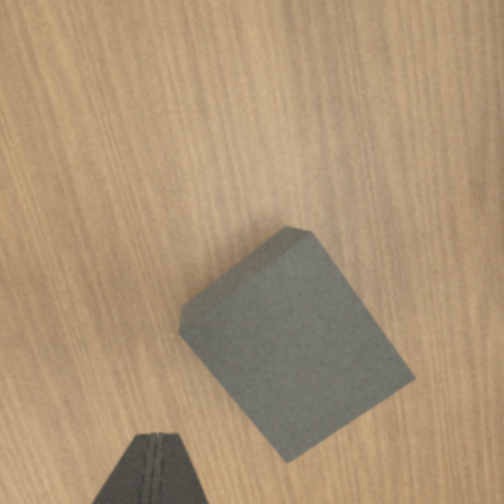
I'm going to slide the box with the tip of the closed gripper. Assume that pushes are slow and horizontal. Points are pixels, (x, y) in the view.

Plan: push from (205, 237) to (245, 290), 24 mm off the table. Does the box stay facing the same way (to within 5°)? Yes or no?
Yes
